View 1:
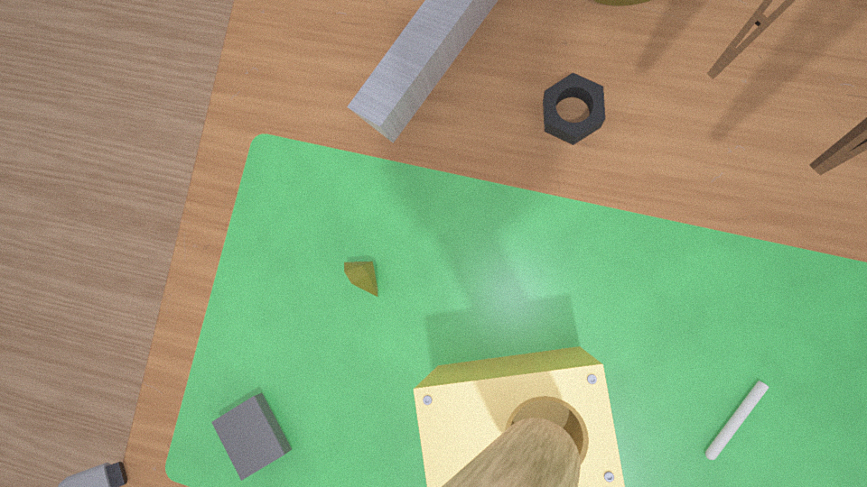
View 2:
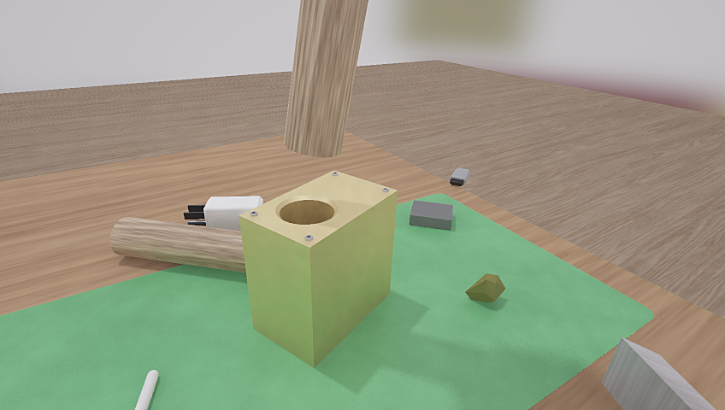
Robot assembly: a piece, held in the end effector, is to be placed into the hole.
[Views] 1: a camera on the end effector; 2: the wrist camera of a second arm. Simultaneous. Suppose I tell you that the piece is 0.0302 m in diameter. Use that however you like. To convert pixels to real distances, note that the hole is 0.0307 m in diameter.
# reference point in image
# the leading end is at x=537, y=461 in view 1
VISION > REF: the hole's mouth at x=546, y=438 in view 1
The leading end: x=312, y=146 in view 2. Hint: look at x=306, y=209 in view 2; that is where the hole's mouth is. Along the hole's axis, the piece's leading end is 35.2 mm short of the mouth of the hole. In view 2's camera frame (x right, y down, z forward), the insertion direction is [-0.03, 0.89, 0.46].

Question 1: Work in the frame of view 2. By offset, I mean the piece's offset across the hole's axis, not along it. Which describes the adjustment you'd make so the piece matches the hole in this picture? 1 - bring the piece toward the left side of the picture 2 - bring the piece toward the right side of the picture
1
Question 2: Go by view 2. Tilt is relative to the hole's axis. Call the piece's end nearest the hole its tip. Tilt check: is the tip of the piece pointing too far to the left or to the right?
left
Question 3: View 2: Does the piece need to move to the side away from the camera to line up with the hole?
No
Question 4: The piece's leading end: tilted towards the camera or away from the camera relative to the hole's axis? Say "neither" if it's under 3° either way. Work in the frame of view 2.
neither
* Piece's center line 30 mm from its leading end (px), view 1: x=527, y=479
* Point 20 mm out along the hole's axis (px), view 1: x=549, y=451
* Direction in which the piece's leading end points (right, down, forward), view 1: [0.28, 0.18, 0.94]
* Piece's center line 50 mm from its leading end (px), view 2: x=327, y=47
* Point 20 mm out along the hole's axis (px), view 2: x=305, y=176
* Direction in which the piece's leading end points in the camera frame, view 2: [-0.19, 0.89, 0.42]
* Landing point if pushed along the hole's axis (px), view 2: x=314, y=206
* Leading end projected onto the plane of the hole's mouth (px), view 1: x=533, y=437
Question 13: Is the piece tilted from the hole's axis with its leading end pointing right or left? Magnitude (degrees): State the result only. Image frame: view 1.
Right, 8°
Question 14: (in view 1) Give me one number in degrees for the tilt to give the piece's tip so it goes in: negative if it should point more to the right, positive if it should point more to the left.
+8°
